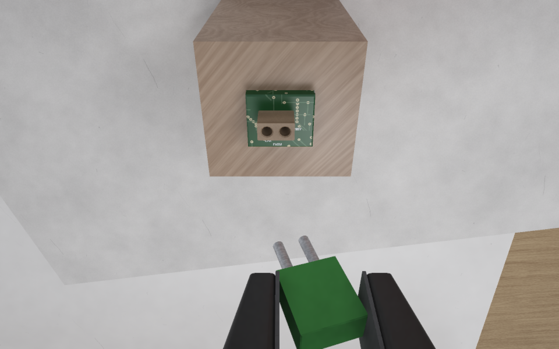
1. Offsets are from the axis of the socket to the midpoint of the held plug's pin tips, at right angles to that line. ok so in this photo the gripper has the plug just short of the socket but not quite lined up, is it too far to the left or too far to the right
too far to the right
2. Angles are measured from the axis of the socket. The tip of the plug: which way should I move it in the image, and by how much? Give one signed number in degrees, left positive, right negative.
-18°
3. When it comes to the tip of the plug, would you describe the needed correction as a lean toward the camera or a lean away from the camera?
Away
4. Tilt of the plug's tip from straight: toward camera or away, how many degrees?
Toward, 3°
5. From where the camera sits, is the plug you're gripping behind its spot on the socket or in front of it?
Behind
